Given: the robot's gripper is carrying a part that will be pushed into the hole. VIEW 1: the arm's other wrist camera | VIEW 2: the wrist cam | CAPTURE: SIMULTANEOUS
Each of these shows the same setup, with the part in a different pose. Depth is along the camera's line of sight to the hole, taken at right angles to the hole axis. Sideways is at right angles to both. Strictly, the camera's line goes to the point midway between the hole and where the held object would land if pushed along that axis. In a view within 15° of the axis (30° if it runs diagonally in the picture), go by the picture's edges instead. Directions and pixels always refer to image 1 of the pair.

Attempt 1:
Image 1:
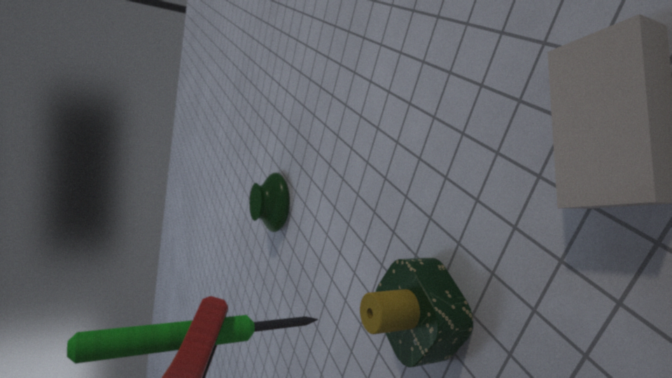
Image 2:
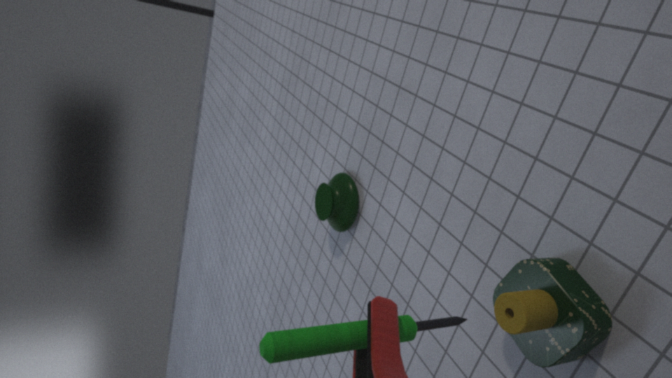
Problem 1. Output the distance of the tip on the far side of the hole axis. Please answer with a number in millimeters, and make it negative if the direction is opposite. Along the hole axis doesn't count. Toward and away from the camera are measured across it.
0.0

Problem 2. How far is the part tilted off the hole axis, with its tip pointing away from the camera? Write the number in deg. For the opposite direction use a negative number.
0

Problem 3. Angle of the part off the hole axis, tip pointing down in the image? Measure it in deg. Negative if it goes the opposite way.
0
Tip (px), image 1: (317, 319)
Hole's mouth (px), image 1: (369, 313)
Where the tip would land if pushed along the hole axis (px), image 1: (369, 313)
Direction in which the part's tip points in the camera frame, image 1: [0.88, 0.04, 0.48]

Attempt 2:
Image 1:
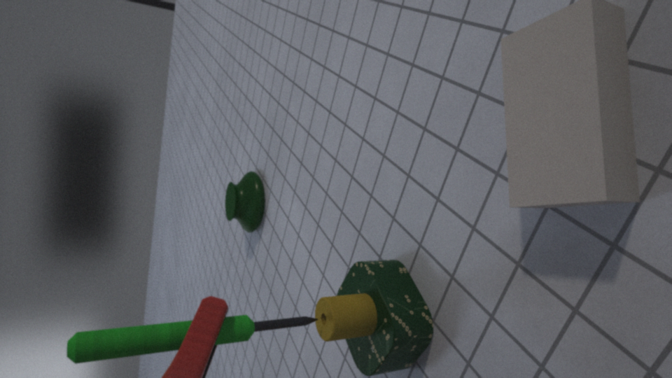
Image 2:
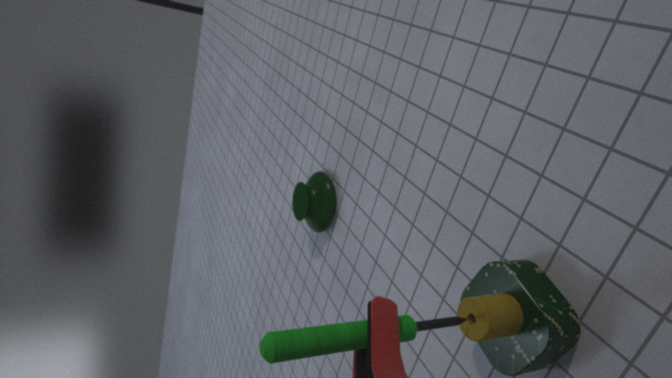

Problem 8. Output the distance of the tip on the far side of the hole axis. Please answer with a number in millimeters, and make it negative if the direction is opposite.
-0.1

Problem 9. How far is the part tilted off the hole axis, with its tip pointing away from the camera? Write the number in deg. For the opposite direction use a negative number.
0

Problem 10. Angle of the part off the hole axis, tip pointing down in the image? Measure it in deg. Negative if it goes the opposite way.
0
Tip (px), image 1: (317, 319)
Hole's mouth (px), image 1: (323, 319)
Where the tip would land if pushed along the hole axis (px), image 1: (323, 318)
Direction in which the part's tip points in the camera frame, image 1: [0.88, 0.04, 0.48]

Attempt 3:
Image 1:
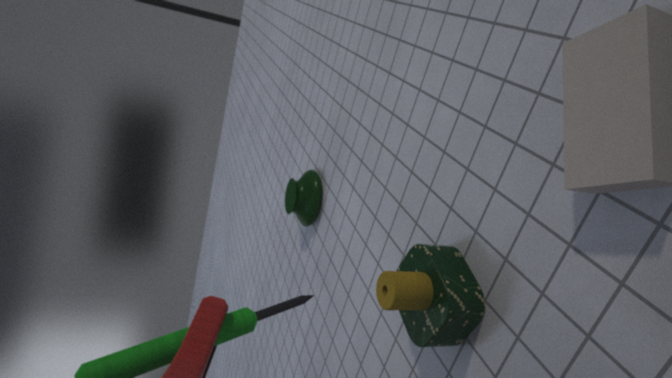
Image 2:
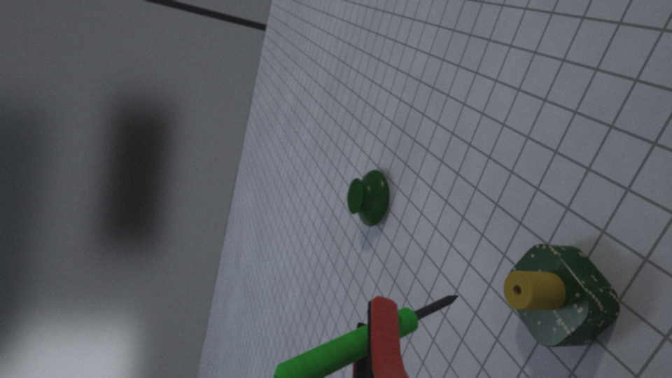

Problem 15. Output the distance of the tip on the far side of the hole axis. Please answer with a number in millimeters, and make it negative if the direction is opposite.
-2.1

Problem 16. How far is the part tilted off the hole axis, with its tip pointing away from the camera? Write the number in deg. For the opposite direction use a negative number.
+10

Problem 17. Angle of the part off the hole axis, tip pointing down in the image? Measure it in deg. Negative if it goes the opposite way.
-18
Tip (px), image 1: (313, 295)
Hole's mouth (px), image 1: (384, 290)
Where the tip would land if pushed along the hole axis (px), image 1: (387, 296)
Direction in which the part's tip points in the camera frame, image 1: [0.79, -0.16, 0.59]

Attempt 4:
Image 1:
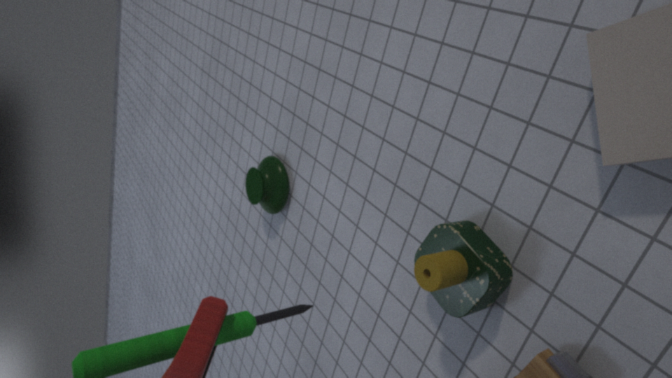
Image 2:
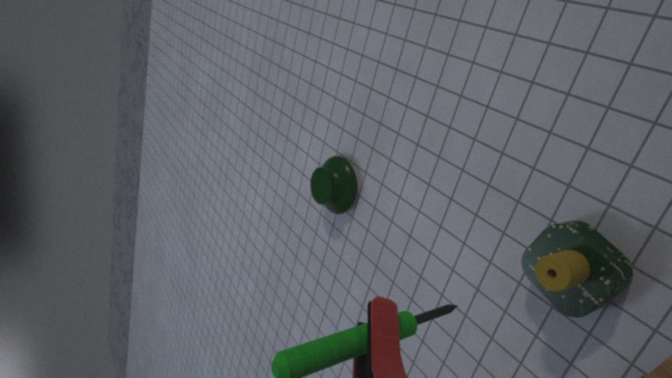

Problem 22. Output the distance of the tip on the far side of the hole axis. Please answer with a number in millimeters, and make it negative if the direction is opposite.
+8.4

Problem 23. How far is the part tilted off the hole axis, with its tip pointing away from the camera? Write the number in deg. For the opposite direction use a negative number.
0

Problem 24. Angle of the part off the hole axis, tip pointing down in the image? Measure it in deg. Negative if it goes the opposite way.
-1
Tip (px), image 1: (312, 305)
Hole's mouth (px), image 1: (426, 273)
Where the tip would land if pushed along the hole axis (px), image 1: (412, 280)
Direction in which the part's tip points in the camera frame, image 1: [0.80, -0.06, 0.60]

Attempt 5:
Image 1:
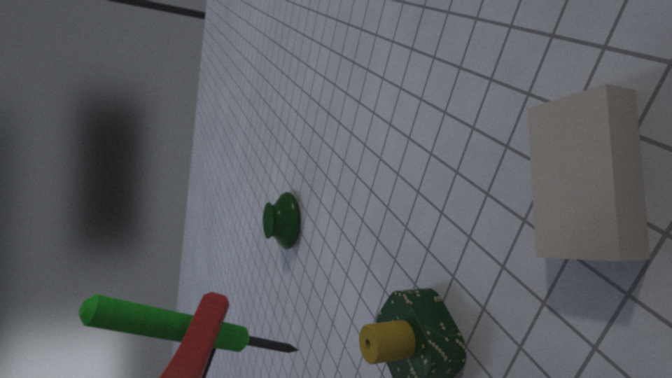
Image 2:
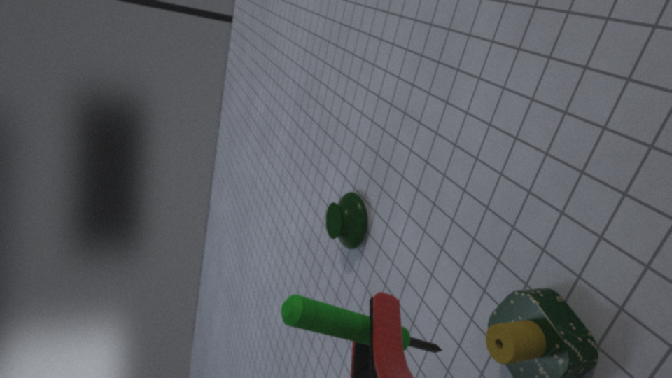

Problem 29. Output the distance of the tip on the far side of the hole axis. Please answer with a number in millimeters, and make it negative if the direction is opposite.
-2.3

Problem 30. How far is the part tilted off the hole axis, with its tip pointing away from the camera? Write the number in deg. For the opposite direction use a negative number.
+23

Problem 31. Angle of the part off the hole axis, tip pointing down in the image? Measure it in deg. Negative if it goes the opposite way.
+13
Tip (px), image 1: (298, 350)
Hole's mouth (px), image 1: (367, 344)
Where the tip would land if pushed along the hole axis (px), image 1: (370, 340)
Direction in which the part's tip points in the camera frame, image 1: [0.68, 0.38, 0.62]

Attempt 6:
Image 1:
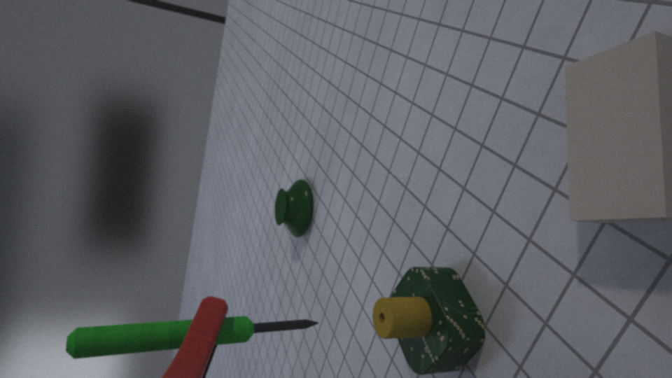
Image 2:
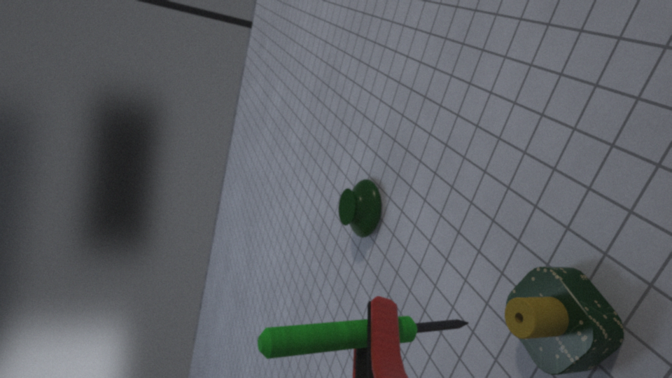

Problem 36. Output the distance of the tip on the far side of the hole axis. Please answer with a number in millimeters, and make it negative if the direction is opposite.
-2.7

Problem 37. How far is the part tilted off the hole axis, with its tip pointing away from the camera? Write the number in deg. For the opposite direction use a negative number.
+2

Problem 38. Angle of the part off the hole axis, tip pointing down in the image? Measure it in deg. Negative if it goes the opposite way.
-2
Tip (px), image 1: (318, 322)
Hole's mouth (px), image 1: (381, 318)
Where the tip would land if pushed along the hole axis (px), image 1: (386, 319)
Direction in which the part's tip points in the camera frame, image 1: [0.89, 0.06, 0.45]
